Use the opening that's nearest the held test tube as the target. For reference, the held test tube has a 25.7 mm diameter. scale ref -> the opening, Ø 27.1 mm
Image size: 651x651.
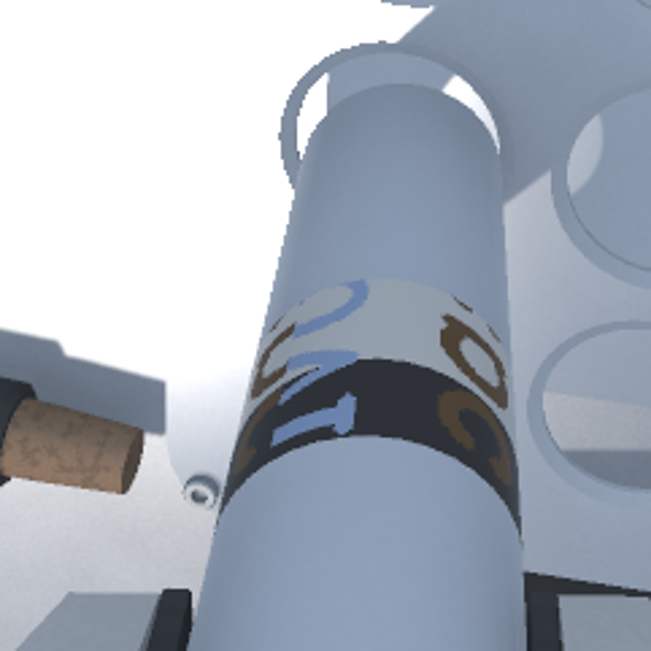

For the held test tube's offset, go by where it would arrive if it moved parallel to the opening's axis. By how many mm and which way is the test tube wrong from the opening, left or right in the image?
2 mm right

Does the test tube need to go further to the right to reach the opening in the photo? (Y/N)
N

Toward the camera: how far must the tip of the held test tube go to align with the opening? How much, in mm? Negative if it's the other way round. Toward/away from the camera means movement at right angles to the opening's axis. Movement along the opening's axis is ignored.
1

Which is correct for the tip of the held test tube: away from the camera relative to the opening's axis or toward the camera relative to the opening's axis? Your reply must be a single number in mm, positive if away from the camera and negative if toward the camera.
1

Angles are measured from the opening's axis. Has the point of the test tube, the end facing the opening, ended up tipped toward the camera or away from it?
Away from it

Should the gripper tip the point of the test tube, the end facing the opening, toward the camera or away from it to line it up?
Toward the camera

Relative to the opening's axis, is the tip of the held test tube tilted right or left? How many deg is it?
Left, 8°

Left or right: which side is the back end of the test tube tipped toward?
Right
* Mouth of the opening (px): (395, 150)
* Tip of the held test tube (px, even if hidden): (401, 170)
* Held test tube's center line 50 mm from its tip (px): (378, 434)
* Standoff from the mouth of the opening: 2 mm
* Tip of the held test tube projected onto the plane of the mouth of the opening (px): (404, 163)
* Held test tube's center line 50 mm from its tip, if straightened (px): (301, 435)
